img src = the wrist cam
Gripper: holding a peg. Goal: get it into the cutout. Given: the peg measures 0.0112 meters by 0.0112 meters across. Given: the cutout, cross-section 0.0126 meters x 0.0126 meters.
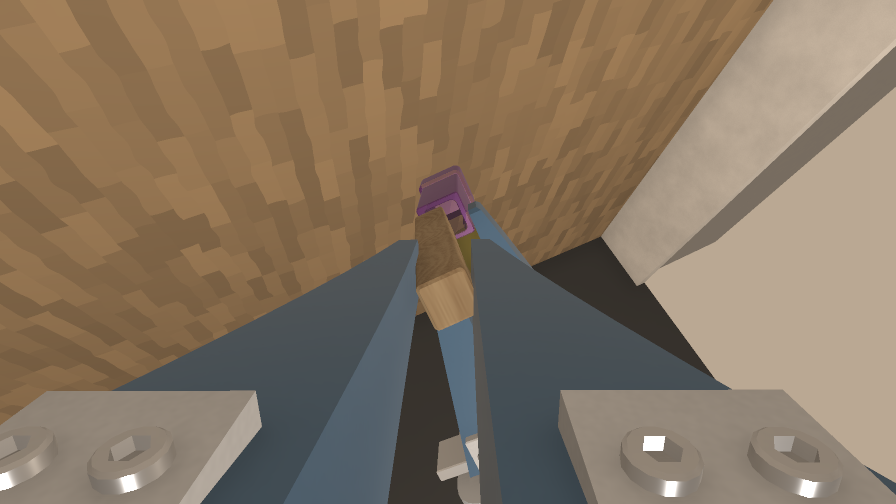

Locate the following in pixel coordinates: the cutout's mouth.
x=445, y=220
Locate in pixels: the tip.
x=434, y=225
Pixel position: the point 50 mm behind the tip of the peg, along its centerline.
x=441, y=263
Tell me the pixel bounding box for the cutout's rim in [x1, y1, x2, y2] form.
[422, 198, 468, 242]
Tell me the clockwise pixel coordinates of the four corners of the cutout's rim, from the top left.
x=422, y=212, x=454, y=198, x=468, y=228, x=437, y=242
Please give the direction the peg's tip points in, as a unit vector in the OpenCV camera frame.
[-0.07, -0.26, 0.96]
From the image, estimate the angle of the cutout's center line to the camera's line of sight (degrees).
16 deg
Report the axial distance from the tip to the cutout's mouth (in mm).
1 mm
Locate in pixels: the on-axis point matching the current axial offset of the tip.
x=445, y=221
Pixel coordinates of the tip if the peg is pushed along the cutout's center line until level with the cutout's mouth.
x=434, y=224
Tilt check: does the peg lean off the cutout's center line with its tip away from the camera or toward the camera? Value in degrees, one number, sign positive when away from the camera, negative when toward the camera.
6
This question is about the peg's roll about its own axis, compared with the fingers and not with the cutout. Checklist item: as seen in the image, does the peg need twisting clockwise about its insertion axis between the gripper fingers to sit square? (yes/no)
Yes
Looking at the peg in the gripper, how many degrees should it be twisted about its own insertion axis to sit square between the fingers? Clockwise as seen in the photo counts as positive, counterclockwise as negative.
23°
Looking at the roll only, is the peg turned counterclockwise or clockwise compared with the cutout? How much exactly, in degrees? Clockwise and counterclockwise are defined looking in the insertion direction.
Clockwise, 1 deg
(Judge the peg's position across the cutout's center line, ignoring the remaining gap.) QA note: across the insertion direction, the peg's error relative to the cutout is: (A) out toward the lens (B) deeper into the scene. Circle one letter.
B
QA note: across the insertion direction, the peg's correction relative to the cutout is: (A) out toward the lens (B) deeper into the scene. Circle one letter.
A
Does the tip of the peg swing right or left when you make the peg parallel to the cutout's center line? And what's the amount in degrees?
Right, 4 deg
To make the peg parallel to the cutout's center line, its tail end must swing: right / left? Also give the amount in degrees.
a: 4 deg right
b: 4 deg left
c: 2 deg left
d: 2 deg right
b
